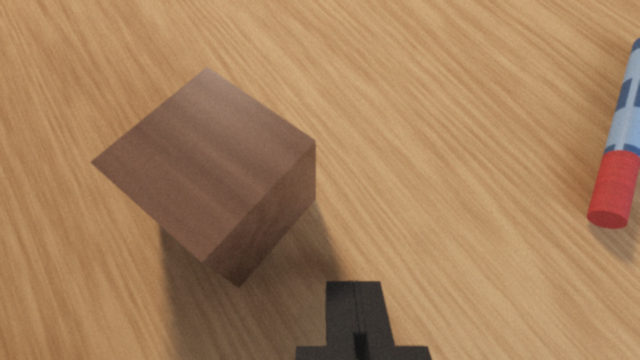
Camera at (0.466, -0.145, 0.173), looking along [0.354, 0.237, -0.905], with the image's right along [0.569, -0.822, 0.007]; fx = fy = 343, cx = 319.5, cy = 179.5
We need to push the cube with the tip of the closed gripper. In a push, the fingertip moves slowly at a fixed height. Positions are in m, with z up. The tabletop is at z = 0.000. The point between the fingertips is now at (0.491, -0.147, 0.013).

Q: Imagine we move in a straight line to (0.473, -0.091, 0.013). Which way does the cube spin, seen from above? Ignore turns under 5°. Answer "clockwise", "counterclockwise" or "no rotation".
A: clockwise

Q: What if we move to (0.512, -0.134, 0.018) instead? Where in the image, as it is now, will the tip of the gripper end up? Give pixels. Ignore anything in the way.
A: (354, 236)

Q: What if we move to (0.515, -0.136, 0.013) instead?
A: (360, 236)

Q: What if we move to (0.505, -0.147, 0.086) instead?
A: (405, 213)
